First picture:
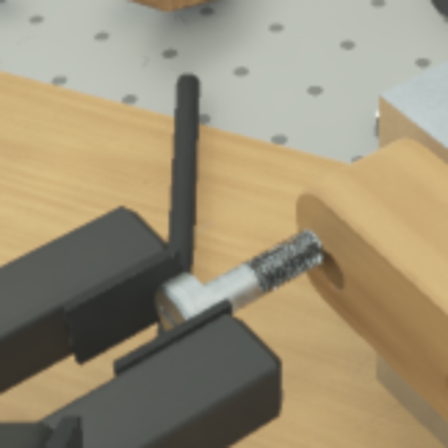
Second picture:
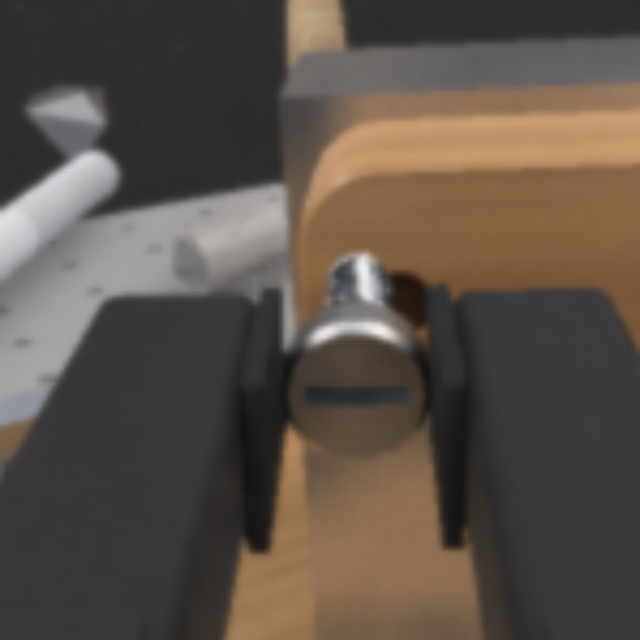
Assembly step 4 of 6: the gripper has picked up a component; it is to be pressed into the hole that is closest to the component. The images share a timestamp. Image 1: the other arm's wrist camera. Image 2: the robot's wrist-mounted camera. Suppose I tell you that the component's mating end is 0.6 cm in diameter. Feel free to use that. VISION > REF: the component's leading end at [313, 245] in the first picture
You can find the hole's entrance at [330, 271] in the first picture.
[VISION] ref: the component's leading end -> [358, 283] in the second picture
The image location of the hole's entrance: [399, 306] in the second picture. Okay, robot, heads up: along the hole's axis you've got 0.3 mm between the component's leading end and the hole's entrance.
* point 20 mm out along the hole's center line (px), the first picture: [219, 331]
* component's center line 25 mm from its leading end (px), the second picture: [356, 394]
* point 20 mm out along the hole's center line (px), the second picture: [396, 398]
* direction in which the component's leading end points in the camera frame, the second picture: [0.00, -0.24, 0.97]
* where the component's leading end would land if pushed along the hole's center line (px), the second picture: [358, 282]
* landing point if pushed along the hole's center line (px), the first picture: [315, 245]
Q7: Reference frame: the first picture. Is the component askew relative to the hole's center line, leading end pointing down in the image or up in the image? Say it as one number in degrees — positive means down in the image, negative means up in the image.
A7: -1.1
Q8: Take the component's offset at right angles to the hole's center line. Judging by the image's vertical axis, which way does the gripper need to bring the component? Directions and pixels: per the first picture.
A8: Down
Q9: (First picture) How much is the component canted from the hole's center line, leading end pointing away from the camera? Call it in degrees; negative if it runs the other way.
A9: 2.0
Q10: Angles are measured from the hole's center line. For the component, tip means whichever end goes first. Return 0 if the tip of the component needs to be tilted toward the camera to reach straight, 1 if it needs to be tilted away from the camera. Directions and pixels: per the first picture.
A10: 0
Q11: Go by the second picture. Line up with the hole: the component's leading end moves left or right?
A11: right
